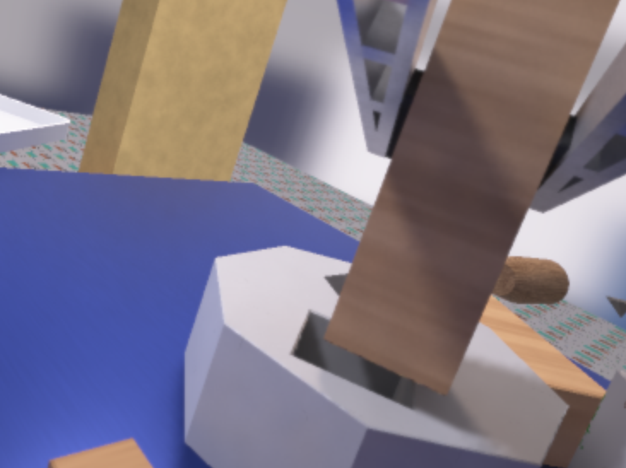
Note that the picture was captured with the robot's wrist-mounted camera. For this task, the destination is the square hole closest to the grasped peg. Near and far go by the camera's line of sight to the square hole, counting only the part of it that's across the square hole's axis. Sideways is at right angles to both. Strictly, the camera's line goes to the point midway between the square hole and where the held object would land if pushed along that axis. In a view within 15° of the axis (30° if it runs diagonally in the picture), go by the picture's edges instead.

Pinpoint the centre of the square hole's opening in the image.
(355,353)

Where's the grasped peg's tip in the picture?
(387,343)

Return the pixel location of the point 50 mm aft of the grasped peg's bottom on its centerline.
(459,164)

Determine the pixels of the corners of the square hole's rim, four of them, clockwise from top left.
(311,310), (411,352), (413,408), (292,354)

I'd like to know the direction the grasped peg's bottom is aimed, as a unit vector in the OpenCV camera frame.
[-0.29, 0.93, 0.20]

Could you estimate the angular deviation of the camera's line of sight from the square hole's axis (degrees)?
65 degrees

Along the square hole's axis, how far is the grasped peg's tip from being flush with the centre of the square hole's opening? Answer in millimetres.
6.9 mm

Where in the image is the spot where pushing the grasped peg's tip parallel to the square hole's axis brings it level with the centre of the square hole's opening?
(378,365)

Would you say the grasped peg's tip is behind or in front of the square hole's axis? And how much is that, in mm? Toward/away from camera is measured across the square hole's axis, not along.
In front, 0.7 mm

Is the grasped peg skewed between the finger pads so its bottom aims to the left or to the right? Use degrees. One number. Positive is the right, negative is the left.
0

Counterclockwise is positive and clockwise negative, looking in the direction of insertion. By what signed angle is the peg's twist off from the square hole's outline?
-3°

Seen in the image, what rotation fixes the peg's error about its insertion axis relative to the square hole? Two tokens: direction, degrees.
anticlockwise 3

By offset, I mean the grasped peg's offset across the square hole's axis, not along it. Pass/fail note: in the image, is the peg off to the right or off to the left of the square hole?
Off to the right
